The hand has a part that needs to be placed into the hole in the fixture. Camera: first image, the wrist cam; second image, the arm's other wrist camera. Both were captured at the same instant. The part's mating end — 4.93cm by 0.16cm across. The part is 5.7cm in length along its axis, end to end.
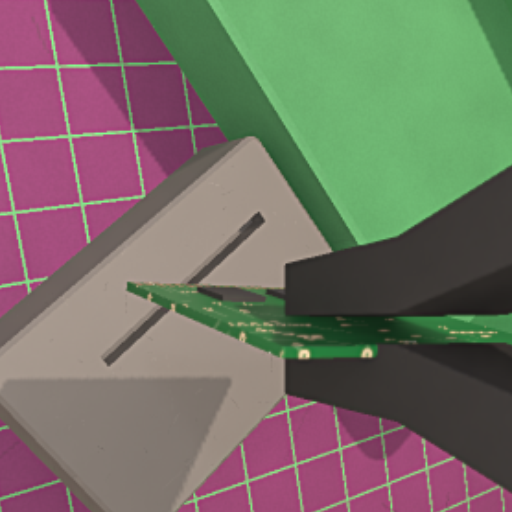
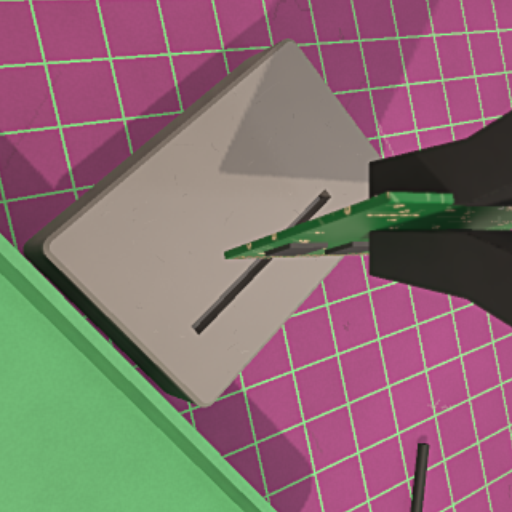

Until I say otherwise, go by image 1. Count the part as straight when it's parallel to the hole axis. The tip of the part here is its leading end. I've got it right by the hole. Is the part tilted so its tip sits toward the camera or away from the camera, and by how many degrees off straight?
Tip away from the camera, 2°

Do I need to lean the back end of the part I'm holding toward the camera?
No.

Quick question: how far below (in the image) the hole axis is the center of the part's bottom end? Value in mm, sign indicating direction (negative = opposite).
0.6

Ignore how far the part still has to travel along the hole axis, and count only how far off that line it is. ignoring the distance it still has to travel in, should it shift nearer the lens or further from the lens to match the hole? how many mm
further from the lens, 1.0 mm

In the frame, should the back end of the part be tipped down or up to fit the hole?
up

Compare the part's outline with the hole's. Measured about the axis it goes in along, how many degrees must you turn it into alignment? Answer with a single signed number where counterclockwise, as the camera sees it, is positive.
+42 degrees

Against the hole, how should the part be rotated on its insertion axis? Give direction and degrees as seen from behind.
Anticlockwise 42°
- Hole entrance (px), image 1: [187, 285]
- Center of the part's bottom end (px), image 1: [247, 290]
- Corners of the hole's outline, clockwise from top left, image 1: [100, 356], [258, 211], [265, 221], [108, 366]
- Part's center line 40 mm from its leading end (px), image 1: [363, 328]
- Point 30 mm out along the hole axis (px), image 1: [255, 287]
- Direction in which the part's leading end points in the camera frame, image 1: [-0.55, -0.19, 0.81]
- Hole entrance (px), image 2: [265, 257]
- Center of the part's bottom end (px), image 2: [326, 252]
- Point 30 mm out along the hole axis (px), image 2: [326, 255]
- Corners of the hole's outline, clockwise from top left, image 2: [325, 188], [331, 197], [199, 335], [190, 326]
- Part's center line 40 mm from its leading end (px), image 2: [441, 219]
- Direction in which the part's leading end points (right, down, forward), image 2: [-0.62, 0.19, 0.76]
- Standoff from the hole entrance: 28.6 mm
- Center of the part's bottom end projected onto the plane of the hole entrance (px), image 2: [269, 255]
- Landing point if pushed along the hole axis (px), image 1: [183, 287]
